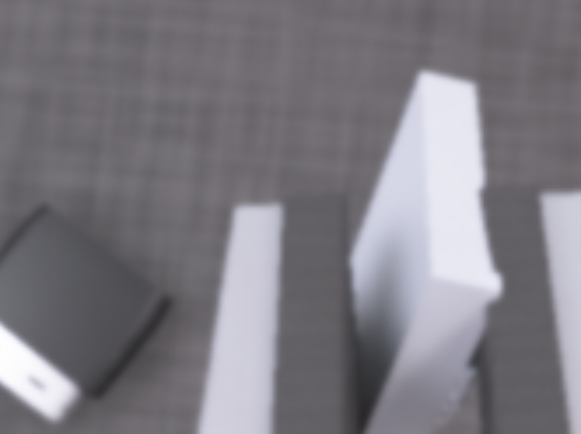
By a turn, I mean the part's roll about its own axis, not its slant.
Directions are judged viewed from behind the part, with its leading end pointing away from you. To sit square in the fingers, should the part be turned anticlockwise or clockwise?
anticlockwise

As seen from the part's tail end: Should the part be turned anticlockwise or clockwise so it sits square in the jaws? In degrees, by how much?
19° anticlockwise

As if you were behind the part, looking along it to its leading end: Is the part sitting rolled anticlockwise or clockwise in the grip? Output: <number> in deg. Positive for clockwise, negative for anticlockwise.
19
